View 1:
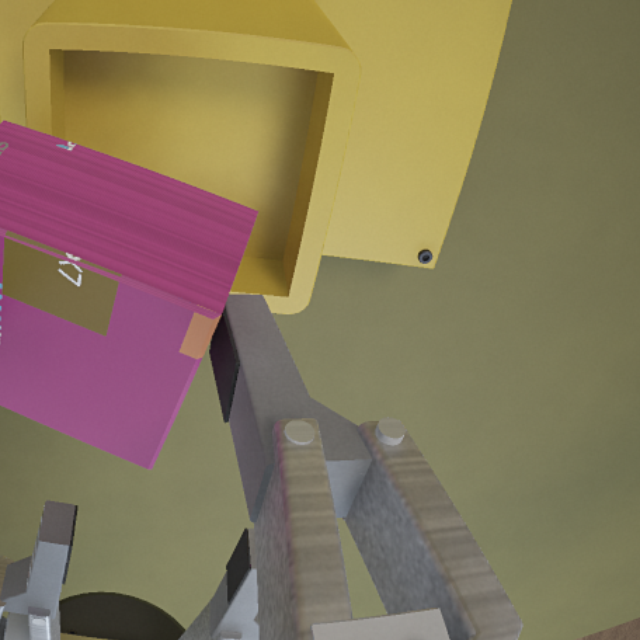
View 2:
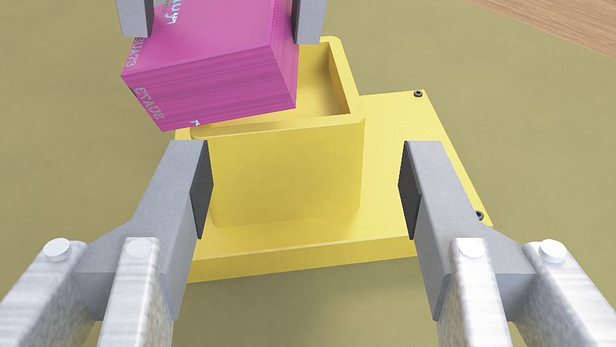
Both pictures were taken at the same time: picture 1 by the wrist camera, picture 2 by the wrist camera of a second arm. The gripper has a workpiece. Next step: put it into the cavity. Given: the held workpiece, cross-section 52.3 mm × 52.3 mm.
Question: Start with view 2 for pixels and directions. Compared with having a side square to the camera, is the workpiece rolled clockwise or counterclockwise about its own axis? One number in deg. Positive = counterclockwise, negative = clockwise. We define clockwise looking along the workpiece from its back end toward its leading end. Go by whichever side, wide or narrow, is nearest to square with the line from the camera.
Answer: -24
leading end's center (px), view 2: (235, 73)
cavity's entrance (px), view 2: (273, 80)

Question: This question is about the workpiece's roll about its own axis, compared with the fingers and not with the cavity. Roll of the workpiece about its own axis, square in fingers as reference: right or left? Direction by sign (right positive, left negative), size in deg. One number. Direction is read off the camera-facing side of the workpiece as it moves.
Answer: -8
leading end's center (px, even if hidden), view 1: (108, 256)
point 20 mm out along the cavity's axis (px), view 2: (269, 38)

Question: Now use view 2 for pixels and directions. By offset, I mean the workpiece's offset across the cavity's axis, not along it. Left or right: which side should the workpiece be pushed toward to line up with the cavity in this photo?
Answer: right

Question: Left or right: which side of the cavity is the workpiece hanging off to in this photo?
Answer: left
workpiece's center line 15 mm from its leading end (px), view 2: (220, 43)

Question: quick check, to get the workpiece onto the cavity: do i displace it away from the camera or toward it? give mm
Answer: away from the camera, 12 mm

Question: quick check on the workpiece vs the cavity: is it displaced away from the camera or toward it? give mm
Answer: toward the camera, 12 mm
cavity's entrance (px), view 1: (182, 181)

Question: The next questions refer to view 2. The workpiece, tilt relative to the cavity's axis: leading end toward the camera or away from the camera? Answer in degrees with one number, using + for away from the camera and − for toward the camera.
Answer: +6

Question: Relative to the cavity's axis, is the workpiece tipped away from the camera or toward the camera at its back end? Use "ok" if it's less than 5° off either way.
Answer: toward
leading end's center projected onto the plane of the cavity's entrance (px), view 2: (239, 100)
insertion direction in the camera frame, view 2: [0.03, 0.72, 0.69]
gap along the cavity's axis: 13 mm
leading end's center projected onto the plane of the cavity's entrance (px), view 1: (114, 224)
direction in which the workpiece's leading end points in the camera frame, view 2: [0.26, 0.59, 0.76]
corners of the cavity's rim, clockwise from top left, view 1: (49, 49), (334, 73), (288, 297), (56, 275)
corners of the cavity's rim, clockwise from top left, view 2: (207, 52), (328, 41), (350, 113), (204, 128)

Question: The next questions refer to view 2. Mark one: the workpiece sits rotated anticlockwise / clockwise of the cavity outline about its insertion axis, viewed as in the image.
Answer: clockwise

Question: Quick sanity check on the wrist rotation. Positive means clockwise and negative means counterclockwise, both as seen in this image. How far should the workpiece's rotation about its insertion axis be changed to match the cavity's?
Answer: -10°
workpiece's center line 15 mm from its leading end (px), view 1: (81, 302)

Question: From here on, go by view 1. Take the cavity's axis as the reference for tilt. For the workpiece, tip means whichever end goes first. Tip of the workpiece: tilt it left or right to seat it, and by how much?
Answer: Left by 14°

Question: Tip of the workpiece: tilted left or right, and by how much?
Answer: Right by 14°
